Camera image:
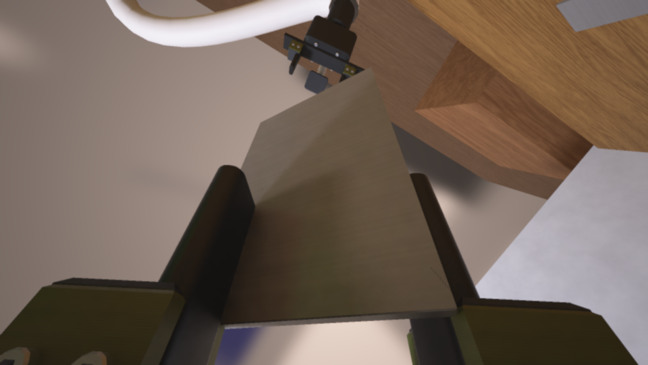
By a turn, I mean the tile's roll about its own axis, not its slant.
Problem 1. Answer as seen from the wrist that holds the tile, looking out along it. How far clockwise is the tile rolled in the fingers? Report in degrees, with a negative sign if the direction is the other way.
-29

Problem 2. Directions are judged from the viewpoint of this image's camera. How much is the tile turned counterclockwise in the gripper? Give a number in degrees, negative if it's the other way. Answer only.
29

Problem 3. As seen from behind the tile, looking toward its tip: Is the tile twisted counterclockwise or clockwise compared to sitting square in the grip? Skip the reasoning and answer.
counterclockwise

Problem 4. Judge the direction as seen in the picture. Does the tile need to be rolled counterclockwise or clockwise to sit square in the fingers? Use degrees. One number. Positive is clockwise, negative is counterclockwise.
29

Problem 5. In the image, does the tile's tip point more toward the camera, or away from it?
away
